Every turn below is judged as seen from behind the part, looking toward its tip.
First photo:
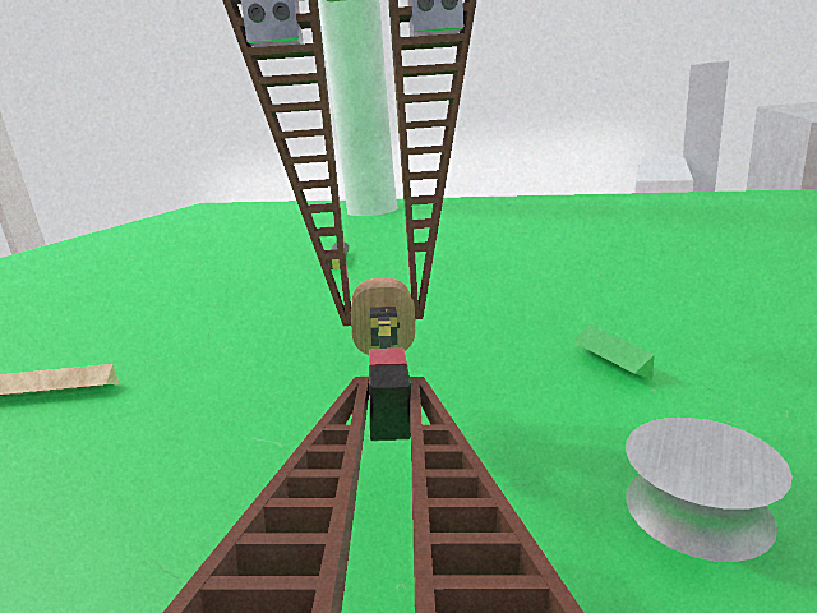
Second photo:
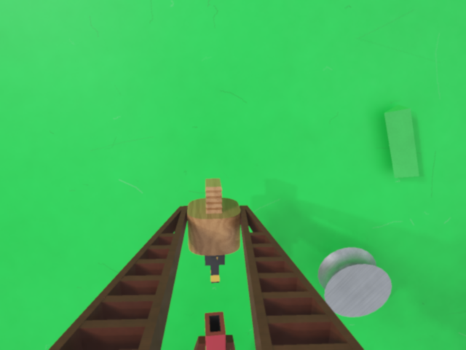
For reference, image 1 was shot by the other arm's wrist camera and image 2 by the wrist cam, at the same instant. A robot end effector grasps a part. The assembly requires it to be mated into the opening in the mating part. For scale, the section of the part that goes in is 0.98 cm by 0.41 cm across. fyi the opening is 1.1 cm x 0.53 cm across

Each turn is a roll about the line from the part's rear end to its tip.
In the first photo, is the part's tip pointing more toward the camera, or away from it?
toward
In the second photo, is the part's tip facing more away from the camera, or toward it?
away
